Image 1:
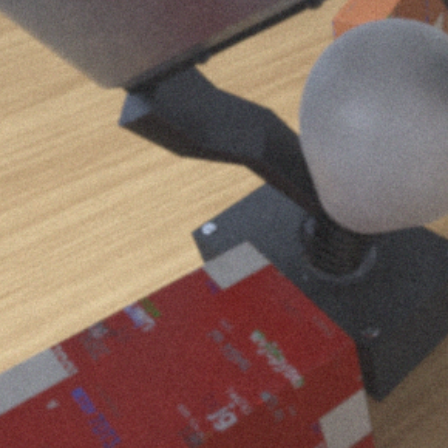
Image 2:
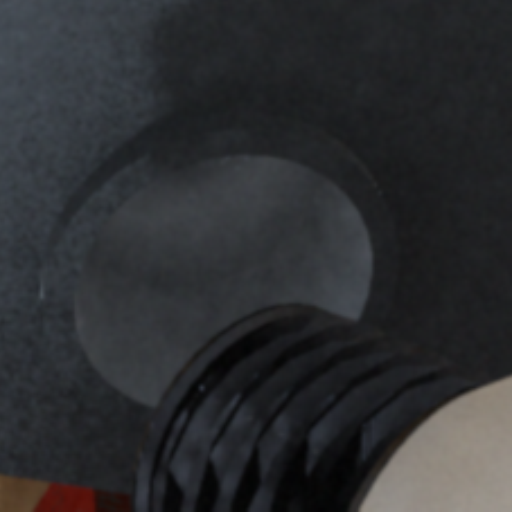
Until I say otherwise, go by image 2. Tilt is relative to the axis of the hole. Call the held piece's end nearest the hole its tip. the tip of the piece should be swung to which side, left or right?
right
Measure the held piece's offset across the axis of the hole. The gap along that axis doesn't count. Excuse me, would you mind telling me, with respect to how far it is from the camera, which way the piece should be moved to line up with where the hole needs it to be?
Nearer the camera
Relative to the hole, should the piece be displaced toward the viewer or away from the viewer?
Toward the viewer
